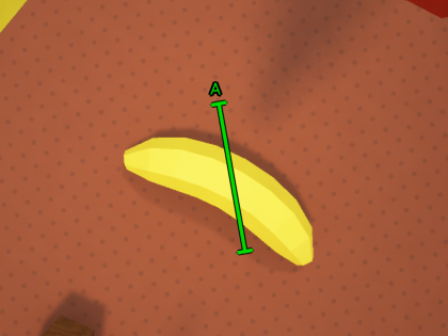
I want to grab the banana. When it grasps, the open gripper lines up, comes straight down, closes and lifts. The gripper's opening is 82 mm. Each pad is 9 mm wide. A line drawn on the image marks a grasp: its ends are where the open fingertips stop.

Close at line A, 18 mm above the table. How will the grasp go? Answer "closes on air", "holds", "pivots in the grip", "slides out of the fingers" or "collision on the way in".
slides out of the fingers
